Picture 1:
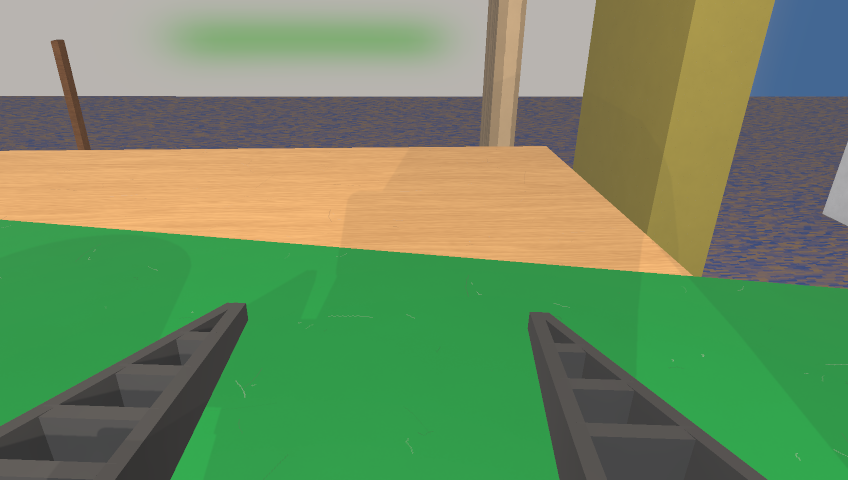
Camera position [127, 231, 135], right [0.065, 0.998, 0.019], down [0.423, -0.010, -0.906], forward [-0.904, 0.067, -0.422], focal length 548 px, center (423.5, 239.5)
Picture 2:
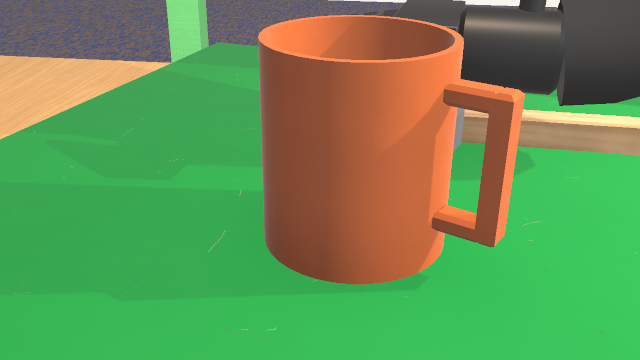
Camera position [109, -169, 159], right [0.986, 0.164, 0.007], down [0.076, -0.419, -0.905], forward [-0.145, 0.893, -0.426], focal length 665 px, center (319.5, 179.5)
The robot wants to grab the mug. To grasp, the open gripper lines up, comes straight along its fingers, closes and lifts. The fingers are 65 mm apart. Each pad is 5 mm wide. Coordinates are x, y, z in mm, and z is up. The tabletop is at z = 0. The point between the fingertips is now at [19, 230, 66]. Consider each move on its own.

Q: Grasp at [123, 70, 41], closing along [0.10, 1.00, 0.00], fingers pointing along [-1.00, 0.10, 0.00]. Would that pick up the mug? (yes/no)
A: yes

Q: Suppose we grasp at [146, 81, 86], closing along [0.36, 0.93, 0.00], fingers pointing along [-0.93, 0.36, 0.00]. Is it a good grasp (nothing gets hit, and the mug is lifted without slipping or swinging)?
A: No

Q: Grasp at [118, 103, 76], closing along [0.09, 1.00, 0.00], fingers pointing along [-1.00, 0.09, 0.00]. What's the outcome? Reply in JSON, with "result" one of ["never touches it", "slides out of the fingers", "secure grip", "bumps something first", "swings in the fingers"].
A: {"result": "secure grip"}
